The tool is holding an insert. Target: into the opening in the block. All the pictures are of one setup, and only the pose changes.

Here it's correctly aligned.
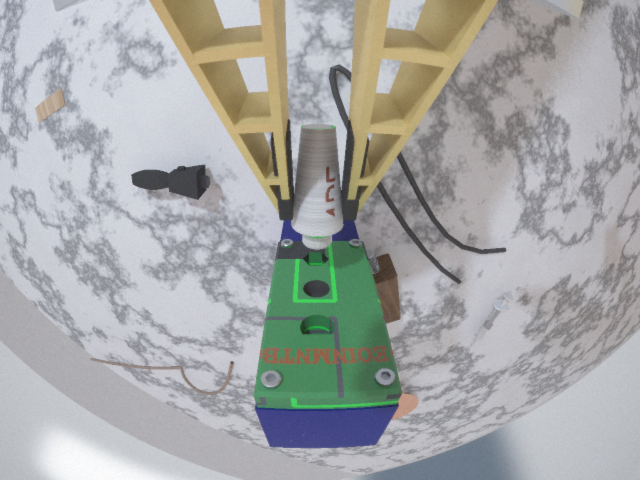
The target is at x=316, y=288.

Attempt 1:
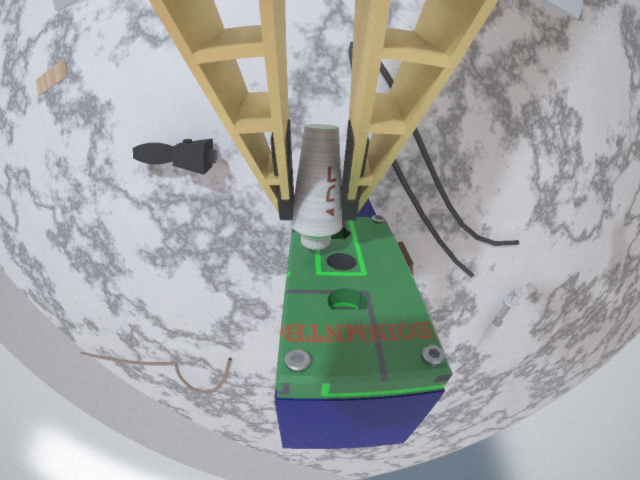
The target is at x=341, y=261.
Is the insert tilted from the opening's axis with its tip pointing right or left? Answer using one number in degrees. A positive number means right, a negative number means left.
-0.7

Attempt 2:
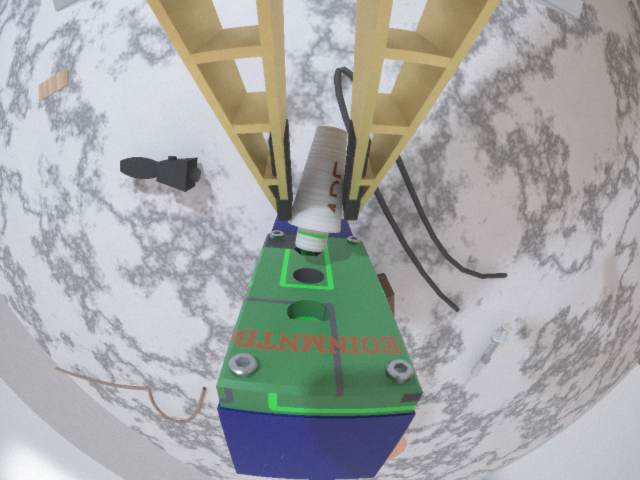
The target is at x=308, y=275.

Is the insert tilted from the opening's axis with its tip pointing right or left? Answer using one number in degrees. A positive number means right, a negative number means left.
-5.5

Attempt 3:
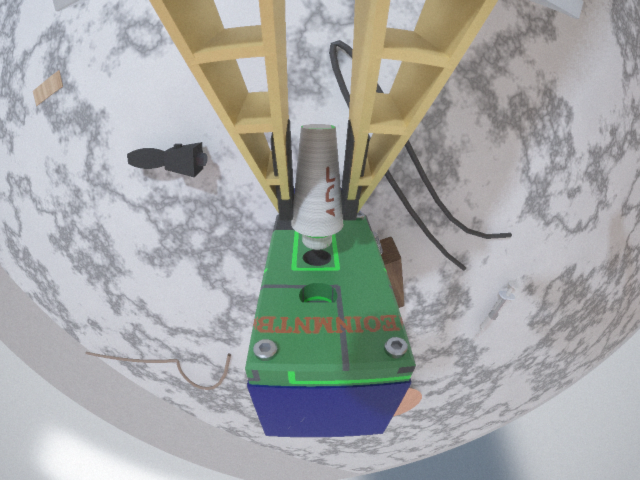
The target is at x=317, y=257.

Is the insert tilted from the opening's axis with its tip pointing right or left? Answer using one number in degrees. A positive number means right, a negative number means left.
0.0

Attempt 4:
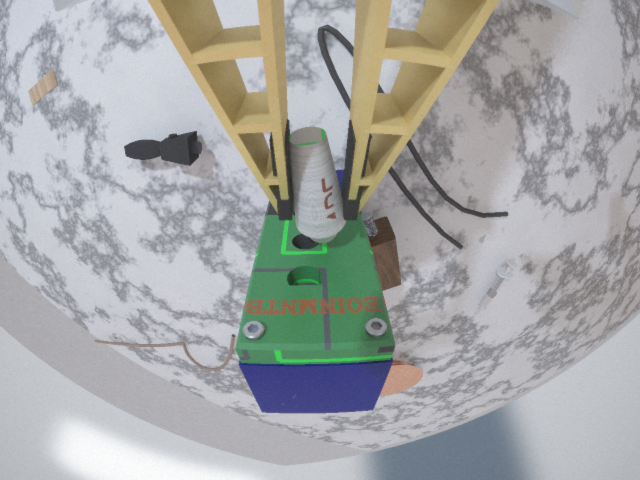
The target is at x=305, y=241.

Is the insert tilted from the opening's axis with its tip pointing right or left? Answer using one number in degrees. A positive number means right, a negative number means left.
6.0

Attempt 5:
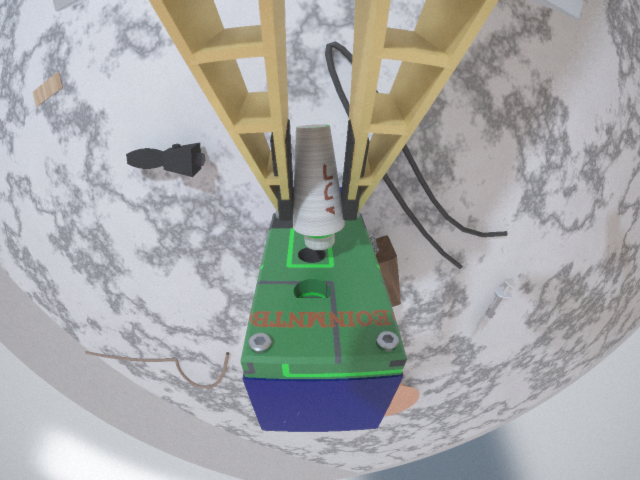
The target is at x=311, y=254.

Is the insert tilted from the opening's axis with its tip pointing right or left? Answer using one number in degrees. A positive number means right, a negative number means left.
3.6

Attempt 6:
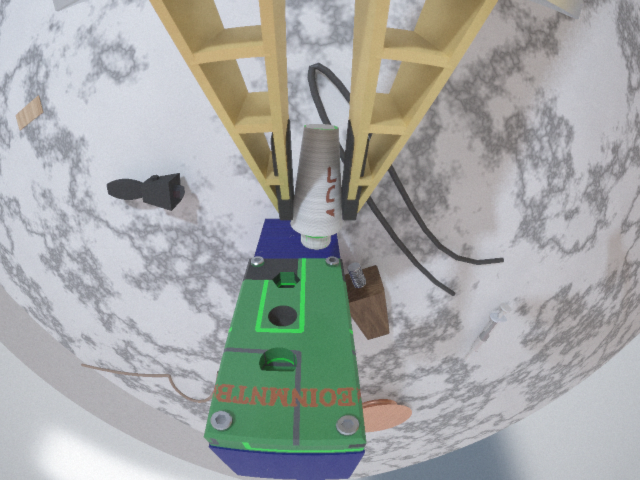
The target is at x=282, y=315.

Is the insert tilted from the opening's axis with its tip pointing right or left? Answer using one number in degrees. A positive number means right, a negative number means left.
-2.0

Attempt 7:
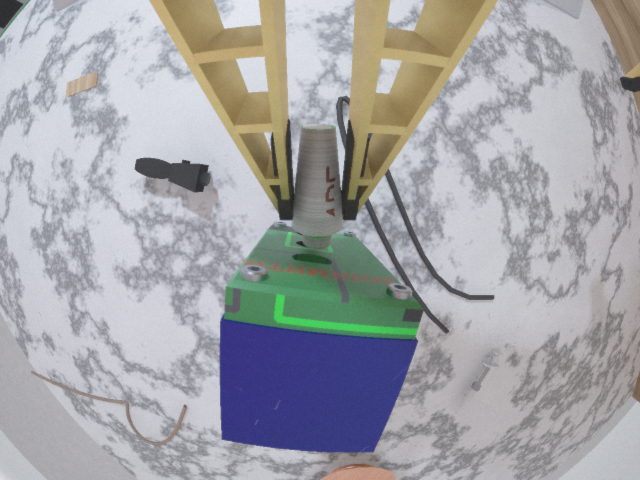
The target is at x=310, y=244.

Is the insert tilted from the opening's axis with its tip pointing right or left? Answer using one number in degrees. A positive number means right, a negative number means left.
7.1
